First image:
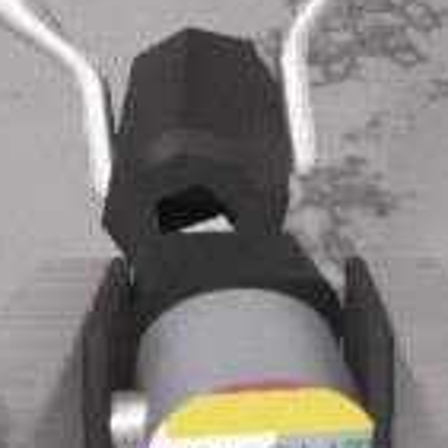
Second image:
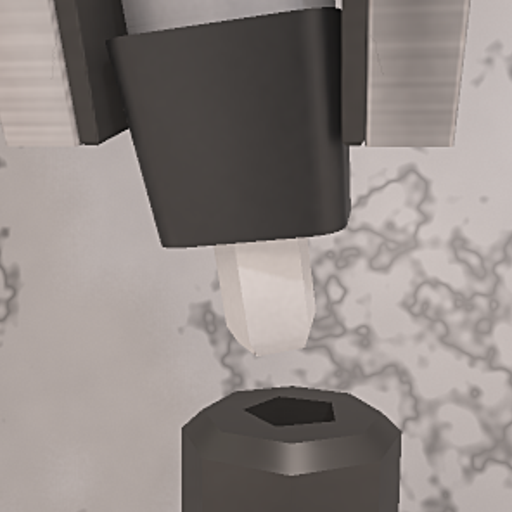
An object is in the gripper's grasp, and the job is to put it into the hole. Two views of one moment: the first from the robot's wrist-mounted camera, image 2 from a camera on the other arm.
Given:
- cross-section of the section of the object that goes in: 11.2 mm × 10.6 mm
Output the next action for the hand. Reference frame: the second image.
Swing the object's rear end 8 deg to the right and 11 deg further from the camera, pivoting on its tip. Twist it 8 deg anticlockwise, as seen from its rear end. Shift the object 0.22 cm to the right. Then guide it straight in.
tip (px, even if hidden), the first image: (208, 251)
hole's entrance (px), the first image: (194, 220)
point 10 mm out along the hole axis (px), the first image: (192, 258)
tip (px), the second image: (276, 340)
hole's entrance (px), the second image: (292, 410)
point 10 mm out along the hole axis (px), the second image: (294, 330)
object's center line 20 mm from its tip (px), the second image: (252, 175)
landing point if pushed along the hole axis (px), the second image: (275, 410)
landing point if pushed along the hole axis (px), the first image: (209, 218)
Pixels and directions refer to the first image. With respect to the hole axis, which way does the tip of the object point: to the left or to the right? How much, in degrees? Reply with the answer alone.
6 deg left
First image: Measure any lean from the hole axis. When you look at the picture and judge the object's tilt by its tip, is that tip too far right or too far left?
The tip is too far left.
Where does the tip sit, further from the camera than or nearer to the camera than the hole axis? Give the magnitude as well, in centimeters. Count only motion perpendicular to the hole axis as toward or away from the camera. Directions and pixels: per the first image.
0.05 cm nearer
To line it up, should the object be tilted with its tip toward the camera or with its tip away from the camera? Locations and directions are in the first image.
Tilt it 12° with its tip toward the camera.
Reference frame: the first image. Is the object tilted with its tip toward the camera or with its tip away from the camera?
It's tilted 12° with its tip away from the camera.
